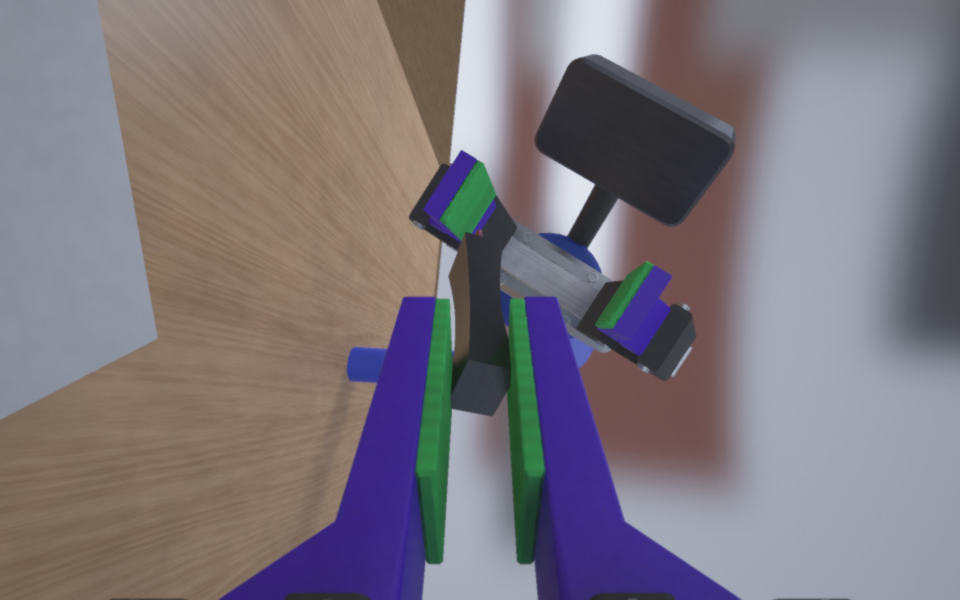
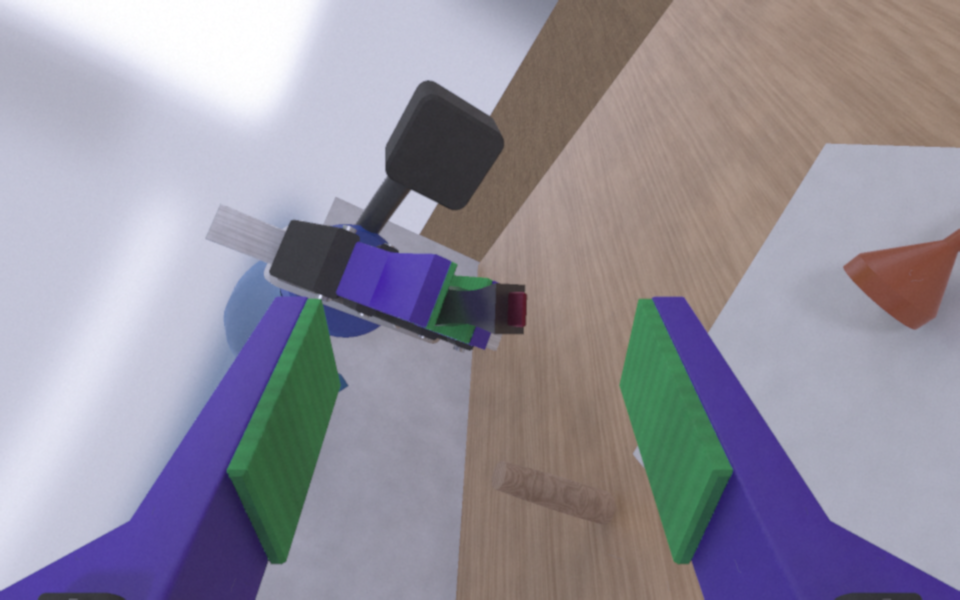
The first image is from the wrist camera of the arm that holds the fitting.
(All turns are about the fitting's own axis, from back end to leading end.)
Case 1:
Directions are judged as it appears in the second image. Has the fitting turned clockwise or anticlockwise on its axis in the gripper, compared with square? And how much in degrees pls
anticlockwise, 19.2°
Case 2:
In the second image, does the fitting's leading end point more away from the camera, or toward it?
toward
